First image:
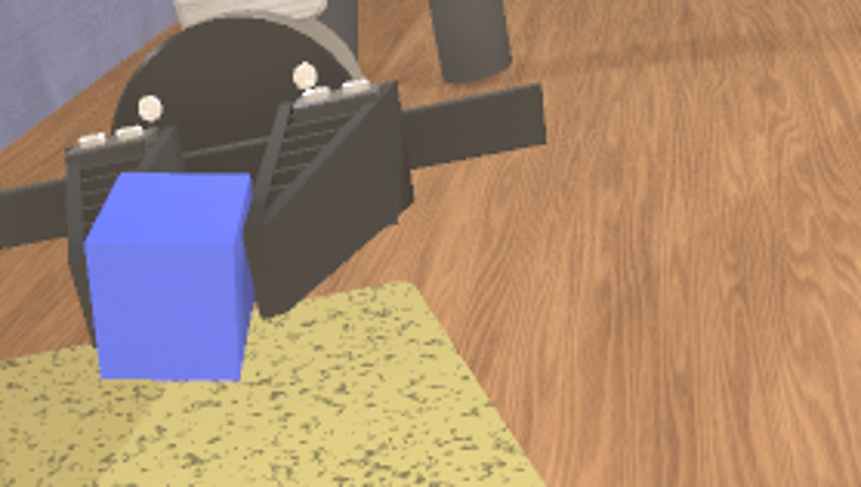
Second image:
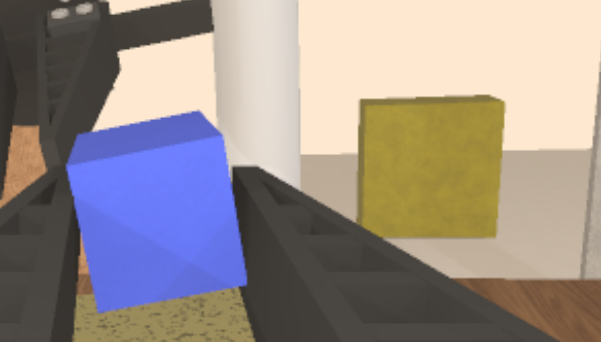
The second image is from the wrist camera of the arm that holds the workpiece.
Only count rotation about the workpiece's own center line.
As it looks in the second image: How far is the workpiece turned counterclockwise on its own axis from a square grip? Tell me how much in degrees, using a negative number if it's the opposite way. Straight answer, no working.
11
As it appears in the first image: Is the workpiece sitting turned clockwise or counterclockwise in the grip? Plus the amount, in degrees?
Clockwise, 11 degrees
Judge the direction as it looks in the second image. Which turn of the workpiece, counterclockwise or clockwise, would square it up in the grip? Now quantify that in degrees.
Clockwise, 11 degrees
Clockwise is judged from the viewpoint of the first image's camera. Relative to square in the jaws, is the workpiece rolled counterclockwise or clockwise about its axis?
Clockwise
